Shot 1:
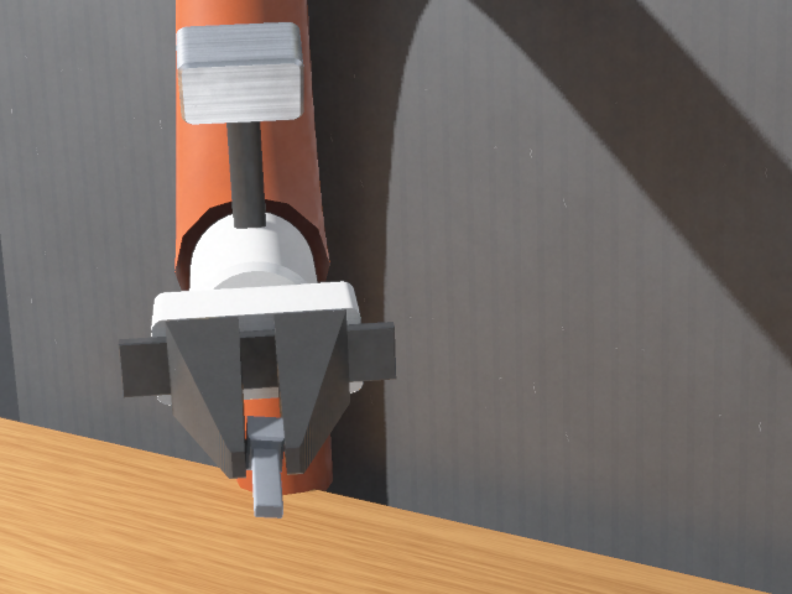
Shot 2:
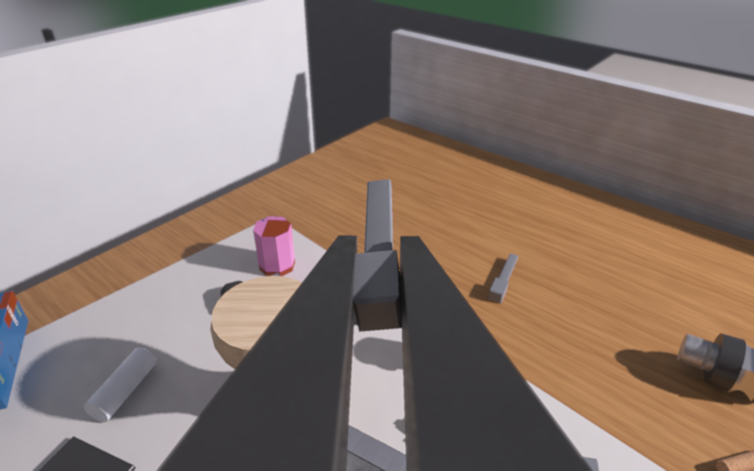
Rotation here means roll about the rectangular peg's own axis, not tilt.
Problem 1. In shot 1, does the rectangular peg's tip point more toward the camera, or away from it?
toward
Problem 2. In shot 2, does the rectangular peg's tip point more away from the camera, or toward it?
away
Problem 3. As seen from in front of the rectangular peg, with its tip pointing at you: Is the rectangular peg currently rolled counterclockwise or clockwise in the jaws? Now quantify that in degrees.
clockwise, 8°
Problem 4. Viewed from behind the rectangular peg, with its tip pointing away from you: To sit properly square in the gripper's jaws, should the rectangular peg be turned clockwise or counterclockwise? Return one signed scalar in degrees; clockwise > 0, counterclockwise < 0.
8
